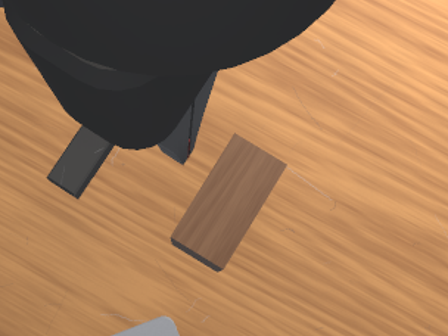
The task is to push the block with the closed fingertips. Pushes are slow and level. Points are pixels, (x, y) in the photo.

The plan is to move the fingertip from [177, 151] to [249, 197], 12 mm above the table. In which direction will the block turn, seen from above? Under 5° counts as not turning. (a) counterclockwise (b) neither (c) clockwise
c
